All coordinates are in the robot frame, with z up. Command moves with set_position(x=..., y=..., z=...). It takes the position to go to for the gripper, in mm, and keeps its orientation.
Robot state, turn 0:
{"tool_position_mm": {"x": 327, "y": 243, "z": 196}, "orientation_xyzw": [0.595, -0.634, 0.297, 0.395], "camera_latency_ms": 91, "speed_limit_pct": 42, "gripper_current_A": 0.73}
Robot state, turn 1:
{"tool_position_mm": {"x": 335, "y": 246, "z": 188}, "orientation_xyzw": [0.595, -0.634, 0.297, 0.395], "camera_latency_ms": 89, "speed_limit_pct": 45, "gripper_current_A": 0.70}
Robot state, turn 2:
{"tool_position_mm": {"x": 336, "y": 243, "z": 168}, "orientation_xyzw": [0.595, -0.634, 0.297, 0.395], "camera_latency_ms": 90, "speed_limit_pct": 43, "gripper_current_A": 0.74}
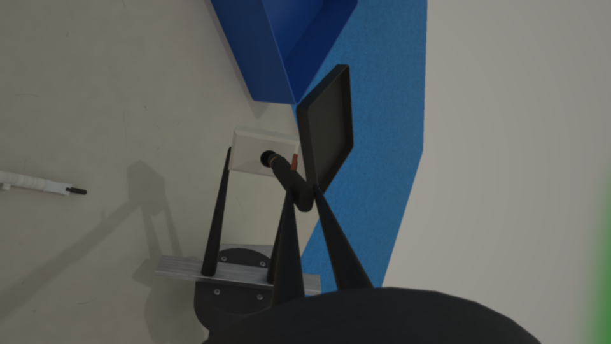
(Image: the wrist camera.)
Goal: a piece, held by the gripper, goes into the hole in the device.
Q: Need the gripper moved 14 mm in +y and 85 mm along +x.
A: set_position(x=421, y=257, z=168)
